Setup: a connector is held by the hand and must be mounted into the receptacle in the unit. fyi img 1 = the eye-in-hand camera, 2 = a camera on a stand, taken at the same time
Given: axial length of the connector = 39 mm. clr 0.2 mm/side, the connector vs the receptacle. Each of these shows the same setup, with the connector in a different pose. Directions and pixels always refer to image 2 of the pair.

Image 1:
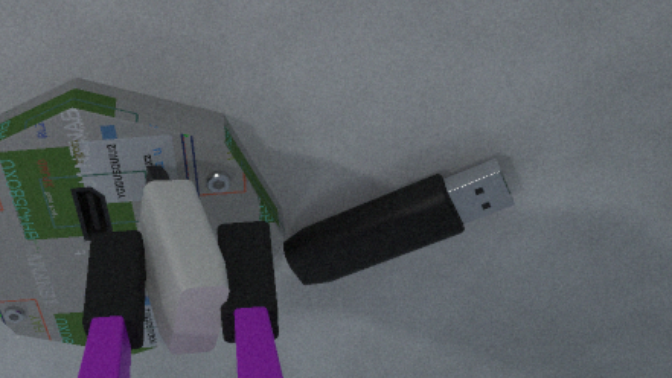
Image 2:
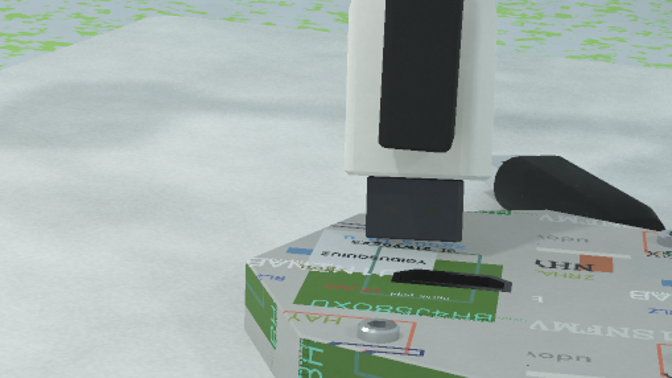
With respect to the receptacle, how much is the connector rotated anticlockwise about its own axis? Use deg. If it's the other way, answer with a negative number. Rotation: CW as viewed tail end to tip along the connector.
-15
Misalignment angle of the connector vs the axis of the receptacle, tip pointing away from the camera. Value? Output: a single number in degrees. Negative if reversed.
-14
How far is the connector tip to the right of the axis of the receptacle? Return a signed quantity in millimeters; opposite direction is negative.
-5.7
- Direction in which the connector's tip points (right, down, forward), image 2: [-0.04, 0.99, 0.12]
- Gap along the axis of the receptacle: 1.1 mm

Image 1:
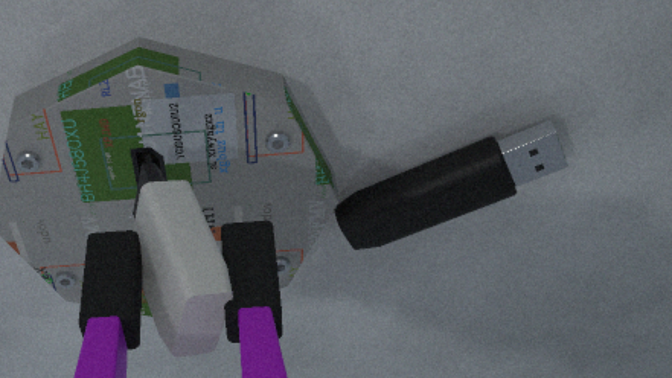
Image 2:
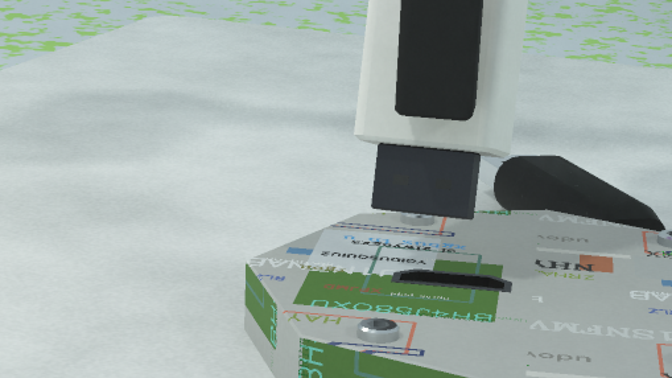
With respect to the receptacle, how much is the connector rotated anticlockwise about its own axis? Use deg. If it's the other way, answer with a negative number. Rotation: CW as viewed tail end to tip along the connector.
-17
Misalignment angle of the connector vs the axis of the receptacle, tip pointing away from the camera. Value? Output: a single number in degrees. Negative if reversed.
-16
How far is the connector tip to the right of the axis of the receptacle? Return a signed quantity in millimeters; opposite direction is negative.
-4.5
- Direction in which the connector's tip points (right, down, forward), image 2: [-0.12, 0.99, 0.07]
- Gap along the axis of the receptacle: 8.9 mm

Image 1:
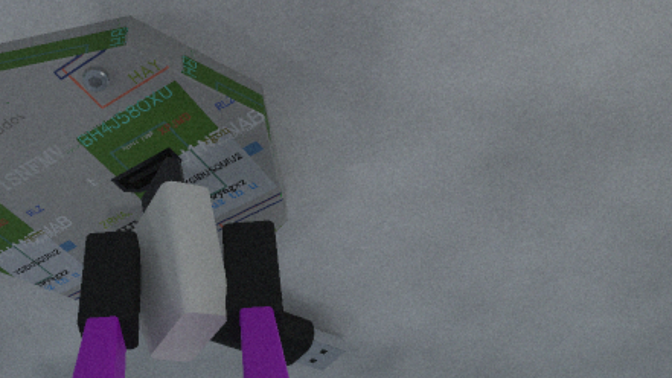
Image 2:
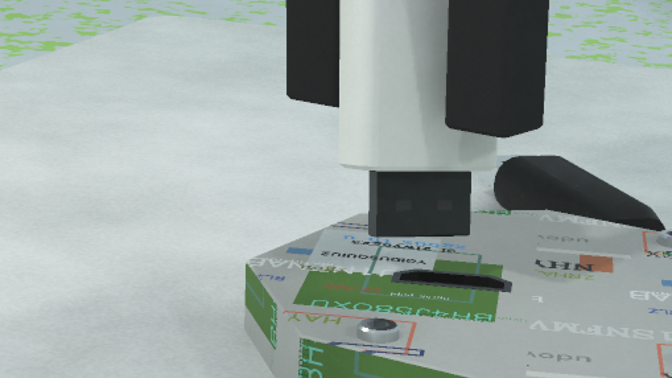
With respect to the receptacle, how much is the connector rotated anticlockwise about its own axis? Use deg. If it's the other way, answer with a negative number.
+29
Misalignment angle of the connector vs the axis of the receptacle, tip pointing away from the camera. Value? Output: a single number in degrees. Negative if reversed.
-11
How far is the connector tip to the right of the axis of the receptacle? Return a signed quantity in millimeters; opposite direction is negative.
-5.3
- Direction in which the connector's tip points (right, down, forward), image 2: [-0.02, 0.99, 0.17]
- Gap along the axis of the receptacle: 6.3 mm

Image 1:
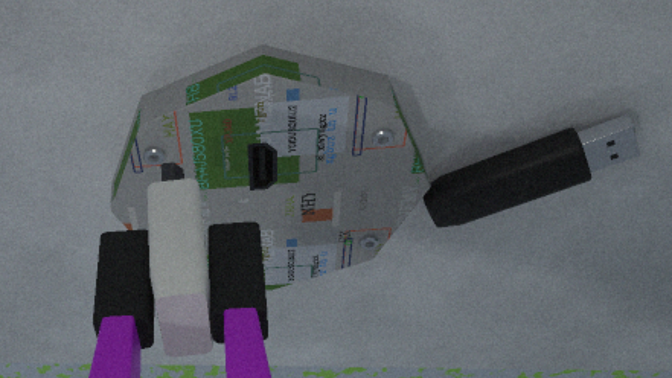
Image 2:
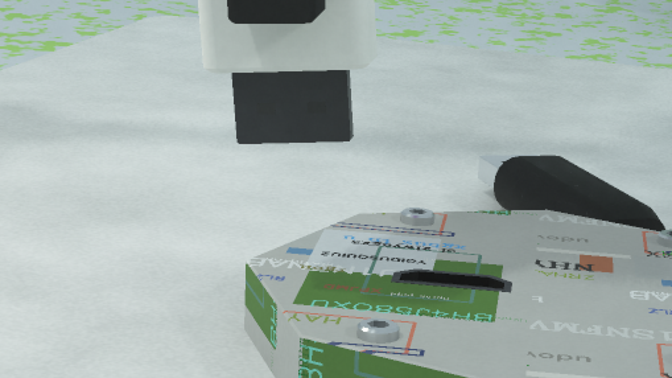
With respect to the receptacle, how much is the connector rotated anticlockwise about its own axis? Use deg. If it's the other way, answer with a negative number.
0
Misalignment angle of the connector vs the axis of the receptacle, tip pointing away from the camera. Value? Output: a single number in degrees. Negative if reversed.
-4
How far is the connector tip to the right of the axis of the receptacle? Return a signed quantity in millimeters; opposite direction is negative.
-21.2
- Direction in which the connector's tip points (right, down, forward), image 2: [0.03, 0.95, 0.30]
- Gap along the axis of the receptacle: 22.3 mm
